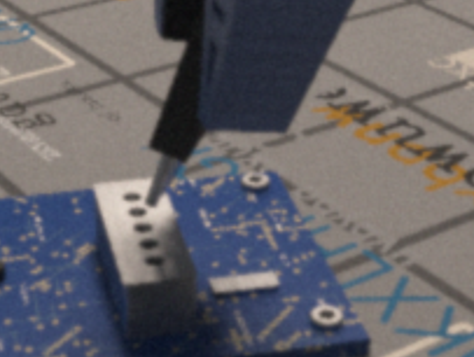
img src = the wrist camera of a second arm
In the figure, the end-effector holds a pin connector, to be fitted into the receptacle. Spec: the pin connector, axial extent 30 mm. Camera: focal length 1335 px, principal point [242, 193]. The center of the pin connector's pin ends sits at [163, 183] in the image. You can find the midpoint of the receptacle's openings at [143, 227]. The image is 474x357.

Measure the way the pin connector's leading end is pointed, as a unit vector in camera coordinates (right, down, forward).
[-0.35, 0.87, 0.34]
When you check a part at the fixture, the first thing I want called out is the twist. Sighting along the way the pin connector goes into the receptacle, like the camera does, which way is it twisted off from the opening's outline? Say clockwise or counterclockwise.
clockwise
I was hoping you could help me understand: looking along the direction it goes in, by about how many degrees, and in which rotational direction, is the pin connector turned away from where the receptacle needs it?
24° clockwise
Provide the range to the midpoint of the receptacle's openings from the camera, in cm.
21.4 cm
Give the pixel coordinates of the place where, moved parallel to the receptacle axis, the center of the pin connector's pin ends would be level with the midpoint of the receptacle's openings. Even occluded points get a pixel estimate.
[164, 234]
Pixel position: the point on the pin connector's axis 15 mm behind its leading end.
[196, 97]
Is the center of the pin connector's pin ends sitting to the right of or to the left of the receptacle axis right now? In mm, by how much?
Right, 3.4 mm
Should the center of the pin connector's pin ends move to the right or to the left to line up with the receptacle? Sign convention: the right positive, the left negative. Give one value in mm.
-3.4
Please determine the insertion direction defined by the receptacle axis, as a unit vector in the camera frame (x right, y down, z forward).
[-0.02, 0.87, 0.49]
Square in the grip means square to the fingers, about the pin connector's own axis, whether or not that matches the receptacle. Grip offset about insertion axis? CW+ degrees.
+24°
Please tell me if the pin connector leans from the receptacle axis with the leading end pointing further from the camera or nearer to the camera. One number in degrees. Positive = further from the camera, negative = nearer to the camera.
-6
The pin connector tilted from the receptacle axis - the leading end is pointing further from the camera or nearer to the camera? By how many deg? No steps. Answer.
Nearer, 6°
